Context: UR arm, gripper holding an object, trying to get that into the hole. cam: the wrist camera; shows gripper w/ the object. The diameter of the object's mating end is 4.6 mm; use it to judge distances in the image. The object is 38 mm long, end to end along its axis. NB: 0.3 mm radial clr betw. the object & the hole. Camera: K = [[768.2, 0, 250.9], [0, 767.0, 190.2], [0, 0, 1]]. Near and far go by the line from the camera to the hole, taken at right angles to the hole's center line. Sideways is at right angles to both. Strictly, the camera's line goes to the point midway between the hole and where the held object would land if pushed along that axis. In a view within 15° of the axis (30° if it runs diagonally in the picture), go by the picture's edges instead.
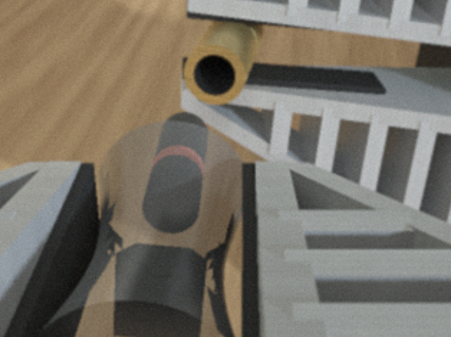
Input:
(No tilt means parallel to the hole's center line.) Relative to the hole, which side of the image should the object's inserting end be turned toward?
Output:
Right

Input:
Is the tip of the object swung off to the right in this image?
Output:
No.

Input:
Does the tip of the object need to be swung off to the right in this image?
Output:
Yes.
